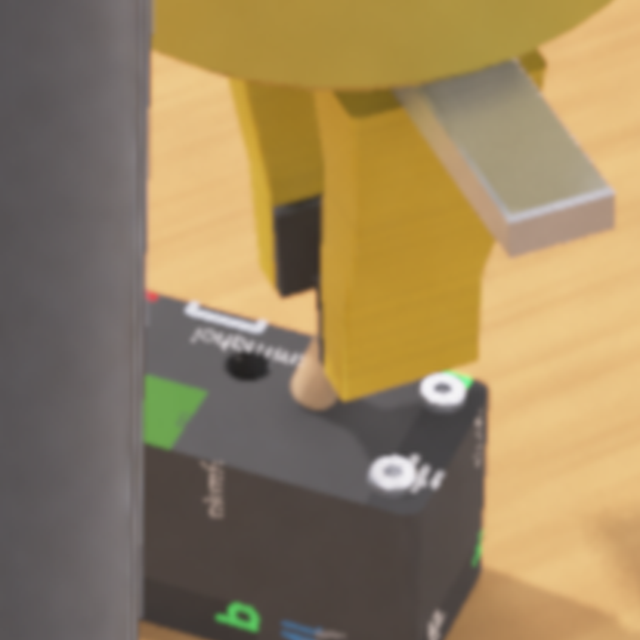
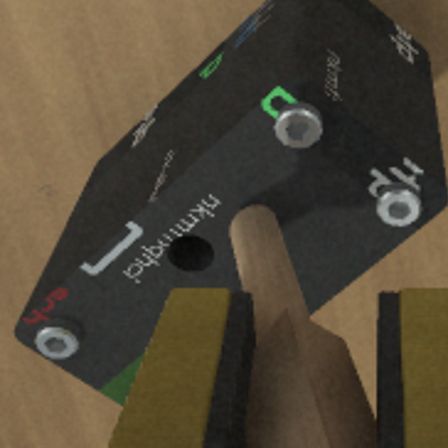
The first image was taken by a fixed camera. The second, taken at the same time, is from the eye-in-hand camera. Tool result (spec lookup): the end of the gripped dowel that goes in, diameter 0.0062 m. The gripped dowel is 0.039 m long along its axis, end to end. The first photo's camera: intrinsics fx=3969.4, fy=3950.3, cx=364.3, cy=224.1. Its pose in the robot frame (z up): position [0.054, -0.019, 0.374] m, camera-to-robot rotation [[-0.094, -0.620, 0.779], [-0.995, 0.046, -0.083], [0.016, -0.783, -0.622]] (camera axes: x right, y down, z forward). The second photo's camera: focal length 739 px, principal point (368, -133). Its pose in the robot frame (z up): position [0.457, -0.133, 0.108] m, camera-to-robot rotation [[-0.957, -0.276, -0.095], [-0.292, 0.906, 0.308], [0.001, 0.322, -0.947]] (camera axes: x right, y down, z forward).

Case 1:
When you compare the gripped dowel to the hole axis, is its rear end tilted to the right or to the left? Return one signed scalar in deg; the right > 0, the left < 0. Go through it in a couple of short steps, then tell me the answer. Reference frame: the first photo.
Tip at (314, 389)
10 mm back along its center line: (335, 347)
If it were straight, that would be at (315, 331)
The difference has a component of 20.6 px to the right
At about 7.68 px/mm, that's 20.6 / 7.68 = 2.7 mm
Its rear end leans asin(2.7 / 10) = 16° that way, so its tip points to the left
Answer: 16
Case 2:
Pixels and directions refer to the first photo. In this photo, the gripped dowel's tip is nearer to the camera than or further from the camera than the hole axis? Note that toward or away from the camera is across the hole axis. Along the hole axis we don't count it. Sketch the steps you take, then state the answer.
The first photo: tip at (314, 389), hole at (248, 365)
The second photo: tip at (253, 226), hole at (190, 253)
Let g be the gap along the axis, d the offset away from the first photo's camera, and s the offset to the right in the first photo
s ≈ 8.8 mm
In the first photo it looks -3.2 mm out along the axis: 0.76 g + 0.65 d - 0.01 s = -3.2
In the second photo it looks 7.0 mm across the axis (right is positive): -1.0 d + 0.09 s = 7.0
Solving: g = 1.2 mm, d = -6.2 mm
Answer: nearer
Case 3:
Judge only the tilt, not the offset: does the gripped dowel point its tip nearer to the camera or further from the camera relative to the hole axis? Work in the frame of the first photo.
further
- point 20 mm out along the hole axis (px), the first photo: (248, 249)
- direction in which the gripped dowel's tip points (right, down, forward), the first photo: [-0.29, 0.58, 0.76]
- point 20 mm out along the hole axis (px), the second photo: (149, 401)
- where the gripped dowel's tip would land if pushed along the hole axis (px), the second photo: (254, 219)
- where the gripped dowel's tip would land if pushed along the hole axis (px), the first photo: (314, 396)
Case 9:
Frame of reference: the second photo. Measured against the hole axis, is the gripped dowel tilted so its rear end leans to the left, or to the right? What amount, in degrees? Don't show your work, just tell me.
16° right
